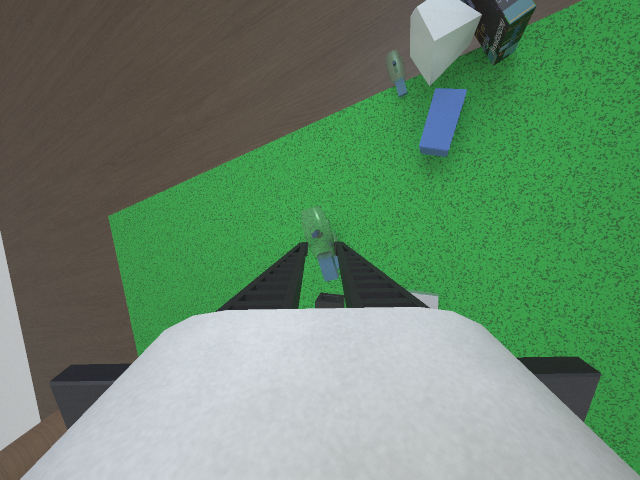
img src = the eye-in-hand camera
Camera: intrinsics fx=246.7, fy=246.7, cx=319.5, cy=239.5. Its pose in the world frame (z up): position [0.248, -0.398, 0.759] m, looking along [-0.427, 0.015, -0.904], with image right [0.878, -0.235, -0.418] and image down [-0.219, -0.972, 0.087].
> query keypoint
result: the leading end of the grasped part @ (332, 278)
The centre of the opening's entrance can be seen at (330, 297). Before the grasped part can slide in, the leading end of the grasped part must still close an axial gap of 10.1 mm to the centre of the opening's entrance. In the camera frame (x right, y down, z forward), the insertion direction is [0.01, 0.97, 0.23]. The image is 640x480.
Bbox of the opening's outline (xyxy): [321, 294, 338, 300]
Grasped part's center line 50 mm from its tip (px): (311, 211)
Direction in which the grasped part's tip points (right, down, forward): [0.29, 0.93, 0.23]
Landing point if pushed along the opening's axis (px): (332, 291)
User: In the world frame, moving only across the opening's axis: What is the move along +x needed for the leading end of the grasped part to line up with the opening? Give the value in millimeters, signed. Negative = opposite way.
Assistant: 1.9
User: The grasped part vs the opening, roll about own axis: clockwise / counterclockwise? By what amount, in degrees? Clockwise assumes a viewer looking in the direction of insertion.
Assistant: Can't tell exactly from this view: probably between 21 degrees clockwise and 13 degrees counterclockwise. I'd look again from closer, or from another side.
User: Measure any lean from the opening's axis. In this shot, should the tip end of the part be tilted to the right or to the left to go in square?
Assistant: It should be tilted to the left.
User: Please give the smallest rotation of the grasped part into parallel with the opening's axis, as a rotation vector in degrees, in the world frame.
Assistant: [-6, 4, -14]
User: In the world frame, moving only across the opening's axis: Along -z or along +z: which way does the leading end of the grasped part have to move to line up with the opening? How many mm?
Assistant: +z, 9.1 mm
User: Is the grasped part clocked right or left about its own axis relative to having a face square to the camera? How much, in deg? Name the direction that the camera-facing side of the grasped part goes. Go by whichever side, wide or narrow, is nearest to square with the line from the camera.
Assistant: Hard to tell from this view: probably between 37 degrees left and 3 degrees left. I'd look again from closer, or from another side.
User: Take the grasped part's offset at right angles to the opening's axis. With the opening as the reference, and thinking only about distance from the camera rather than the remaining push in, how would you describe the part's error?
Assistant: Further from the camera than the target
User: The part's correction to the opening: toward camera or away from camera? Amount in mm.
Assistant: Toward camera, 9.3 mm.
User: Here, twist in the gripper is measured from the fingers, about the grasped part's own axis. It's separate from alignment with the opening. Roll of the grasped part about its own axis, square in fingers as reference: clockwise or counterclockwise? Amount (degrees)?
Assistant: Hard to tell from this view: probably between 26 degrees clockwise and 8 degrees counterclockwise. I'd look again from closer, or from another side.
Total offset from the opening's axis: 9.4 mm
